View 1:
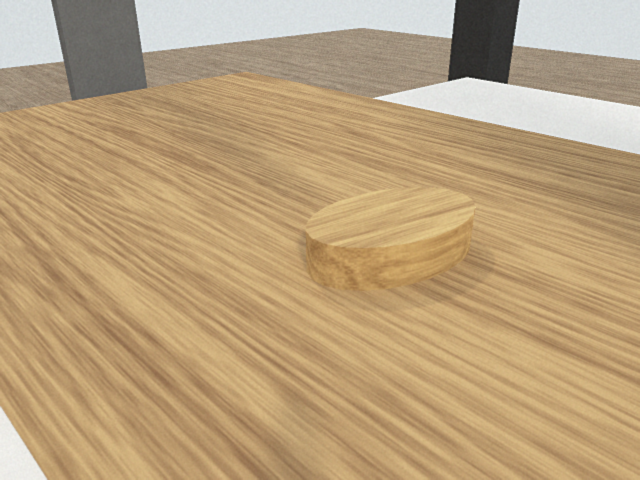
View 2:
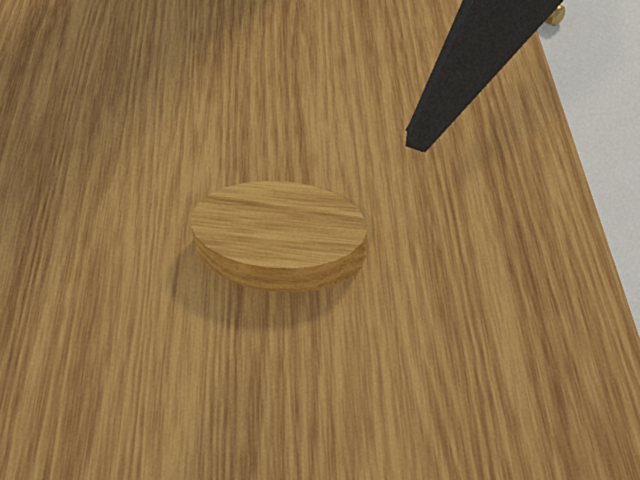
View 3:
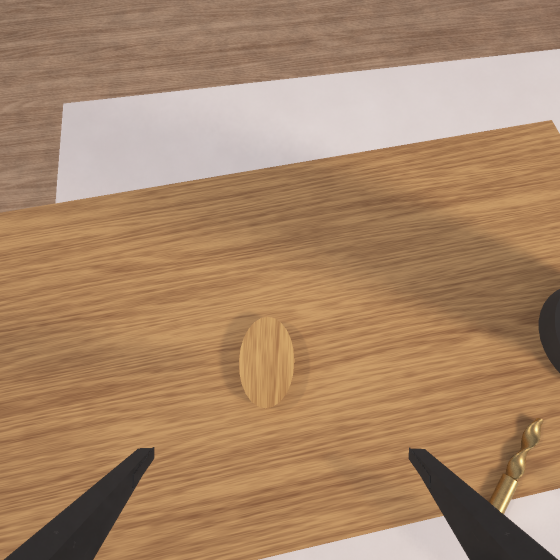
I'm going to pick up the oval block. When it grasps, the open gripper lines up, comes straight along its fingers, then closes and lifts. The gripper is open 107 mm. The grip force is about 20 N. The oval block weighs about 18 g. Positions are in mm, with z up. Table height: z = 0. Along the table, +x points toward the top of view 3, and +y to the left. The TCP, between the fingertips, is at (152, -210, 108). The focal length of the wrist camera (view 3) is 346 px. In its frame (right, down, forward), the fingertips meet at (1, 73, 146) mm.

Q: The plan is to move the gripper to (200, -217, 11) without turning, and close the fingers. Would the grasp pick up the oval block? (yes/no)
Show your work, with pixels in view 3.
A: Open fingertips: (217, 360) and (364, 360)
Their height above the table: 11 mm
Way in: clear.
The fingers overlap it by 5 mm from their tips.
Width at the pads: 39 mm
Once gripped, the pads press on it head-on.
Weight: about 18 g
Center of mass: (267, 361)
The pads can hold that.
Answer: yes
